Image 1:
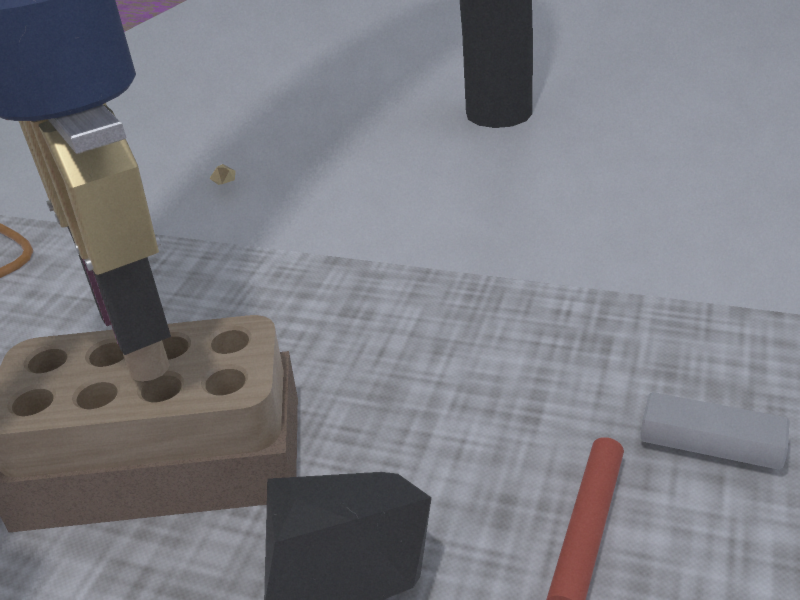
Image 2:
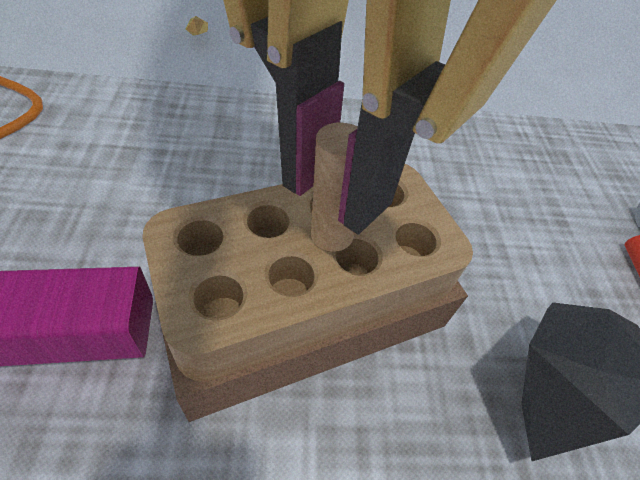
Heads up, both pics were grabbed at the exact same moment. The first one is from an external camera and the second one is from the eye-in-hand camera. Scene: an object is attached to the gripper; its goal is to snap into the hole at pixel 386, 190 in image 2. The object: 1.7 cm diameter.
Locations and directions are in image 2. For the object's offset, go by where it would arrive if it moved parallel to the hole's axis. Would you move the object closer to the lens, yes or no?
No

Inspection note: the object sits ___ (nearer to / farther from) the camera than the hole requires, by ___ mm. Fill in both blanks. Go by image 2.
Nearer to, 33 mm

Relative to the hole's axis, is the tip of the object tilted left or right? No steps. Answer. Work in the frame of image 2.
Right

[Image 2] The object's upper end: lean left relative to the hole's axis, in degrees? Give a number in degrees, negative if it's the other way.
3.6

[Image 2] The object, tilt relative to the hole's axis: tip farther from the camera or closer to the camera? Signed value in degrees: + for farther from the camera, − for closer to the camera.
-1.4
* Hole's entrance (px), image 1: (229, 339)
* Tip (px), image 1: (149, 369)
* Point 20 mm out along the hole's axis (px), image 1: (221, 304)
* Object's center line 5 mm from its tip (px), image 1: (146, 359)
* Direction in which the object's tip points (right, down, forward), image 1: [0.11, 0.83, 0.55]
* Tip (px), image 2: (332, 234)
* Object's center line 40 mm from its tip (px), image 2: (341, 155)
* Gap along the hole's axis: 0.1 cm
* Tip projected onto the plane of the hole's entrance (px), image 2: (331, 235)
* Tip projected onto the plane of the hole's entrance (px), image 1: (150, 370)

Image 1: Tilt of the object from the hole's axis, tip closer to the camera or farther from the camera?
Closer
